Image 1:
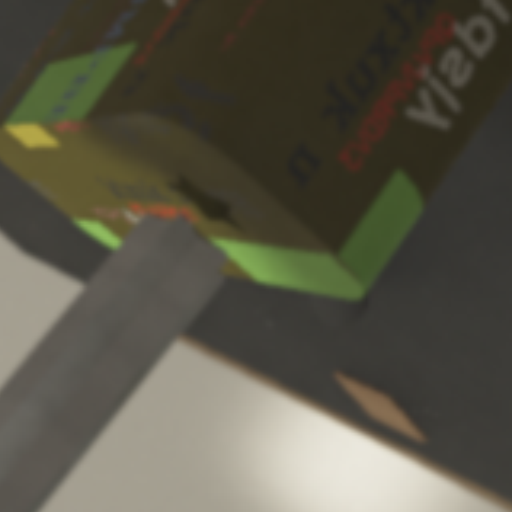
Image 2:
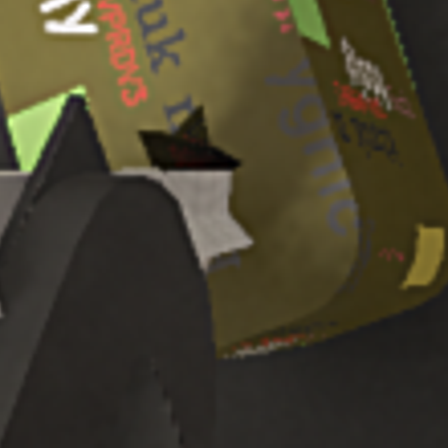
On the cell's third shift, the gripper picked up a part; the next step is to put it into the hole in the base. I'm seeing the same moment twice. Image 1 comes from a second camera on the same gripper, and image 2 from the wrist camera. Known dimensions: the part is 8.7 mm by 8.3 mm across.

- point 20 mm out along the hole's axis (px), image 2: x=70, y=144
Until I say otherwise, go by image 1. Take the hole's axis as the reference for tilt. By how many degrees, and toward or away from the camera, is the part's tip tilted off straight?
8.4 degrees, away from the camera.
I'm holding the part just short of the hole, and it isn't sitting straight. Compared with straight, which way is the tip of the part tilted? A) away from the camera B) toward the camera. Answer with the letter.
A
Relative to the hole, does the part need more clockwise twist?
No.
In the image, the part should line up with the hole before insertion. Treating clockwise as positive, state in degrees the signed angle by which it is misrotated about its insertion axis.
+20.5°
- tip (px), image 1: x=193, y=239
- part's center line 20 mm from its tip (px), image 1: x=41, y=426
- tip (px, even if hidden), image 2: x=195, y=222
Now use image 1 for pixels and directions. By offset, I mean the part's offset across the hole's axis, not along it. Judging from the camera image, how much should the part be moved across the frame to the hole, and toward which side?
1 mm toward the left
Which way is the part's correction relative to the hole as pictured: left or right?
Left
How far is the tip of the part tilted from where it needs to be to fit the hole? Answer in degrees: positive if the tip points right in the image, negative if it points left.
+3.7°
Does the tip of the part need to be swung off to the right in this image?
No.
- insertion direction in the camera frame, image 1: [0.58, -0.81, 0.07]
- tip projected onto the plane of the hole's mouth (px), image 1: x=223, y=197
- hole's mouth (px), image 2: x=184, y=165
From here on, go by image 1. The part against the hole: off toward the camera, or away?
toward the camera
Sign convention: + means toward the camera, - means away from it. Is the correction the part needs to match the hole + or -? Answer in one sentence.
The correction is -.
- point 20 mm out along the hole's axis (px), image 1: x=72, y=390
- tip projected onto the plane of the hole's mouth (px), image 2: x=216, y=224
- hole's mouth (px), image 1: x=205, y=202
